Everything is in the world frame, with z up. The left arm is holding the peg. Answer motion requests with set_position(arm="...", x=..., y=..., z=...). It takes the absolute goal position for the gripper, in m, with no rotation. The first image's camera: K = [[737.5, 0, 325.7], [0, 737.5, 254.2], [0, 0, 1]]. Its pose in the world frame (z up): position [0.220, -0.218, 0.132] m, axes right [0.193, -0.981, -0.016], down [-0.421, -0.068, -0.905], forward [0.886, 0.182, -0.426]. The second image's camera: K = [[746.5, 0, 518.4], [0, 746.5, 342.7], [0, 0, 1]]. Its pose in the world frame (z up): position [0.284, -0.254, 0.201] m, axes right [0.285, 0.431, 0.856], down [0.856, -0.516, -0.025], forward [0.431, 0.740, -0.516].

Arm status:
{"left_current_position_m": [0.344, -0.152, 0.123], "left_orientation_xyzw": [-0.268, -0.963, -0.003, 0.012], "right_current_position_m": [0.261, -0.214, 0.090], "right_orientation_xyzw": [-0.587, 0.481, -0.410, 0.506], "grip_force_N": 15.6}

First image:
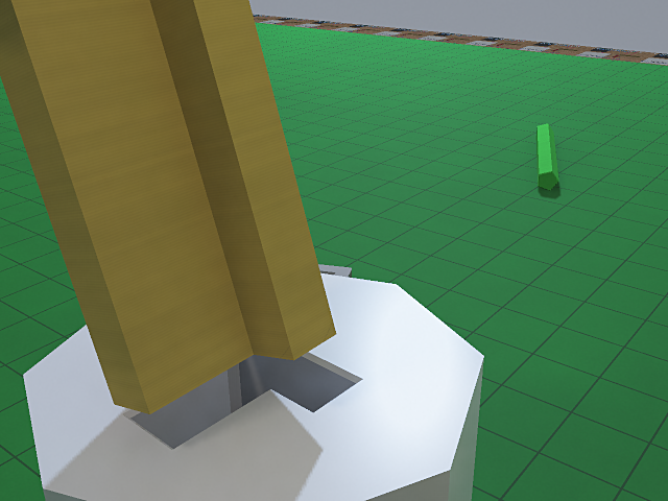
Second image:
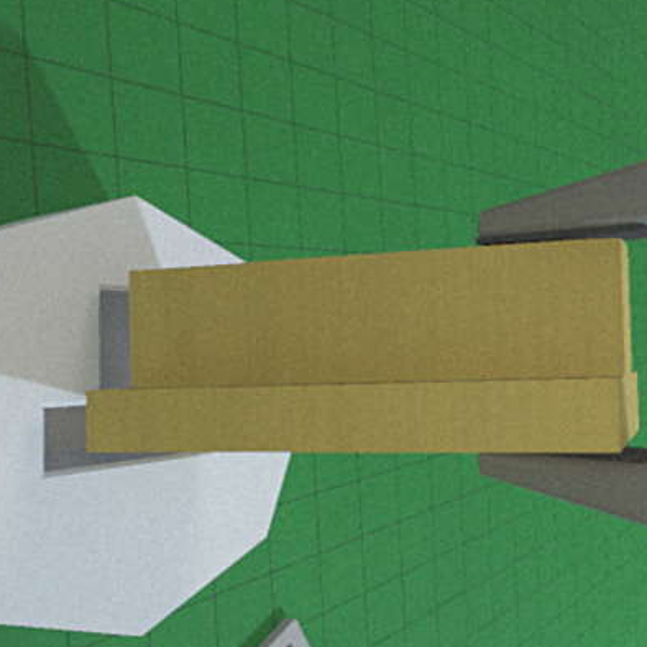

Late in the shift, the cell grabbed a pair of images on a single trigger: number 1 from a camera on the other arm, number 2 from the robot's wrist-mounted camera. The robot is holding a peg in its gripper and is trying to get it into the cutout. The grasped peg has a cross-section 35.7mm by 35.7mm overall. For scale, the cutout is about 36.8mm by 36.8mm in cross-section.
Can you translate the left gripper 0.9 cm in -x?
set_position(arm="left", x=0.335, y=-0.152, z=0.123)
